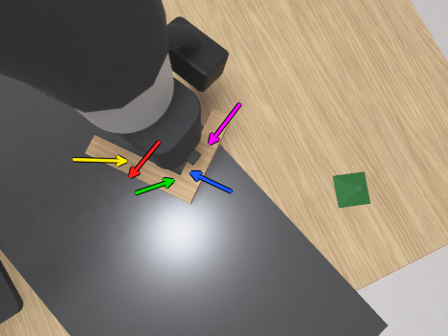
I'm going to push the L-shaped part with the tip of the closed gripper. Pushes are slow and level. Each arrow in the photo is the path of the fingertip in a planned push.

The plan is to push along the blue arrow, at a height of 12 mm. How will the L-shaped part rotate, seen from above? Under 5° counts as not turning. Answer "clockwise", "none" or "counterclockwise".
none
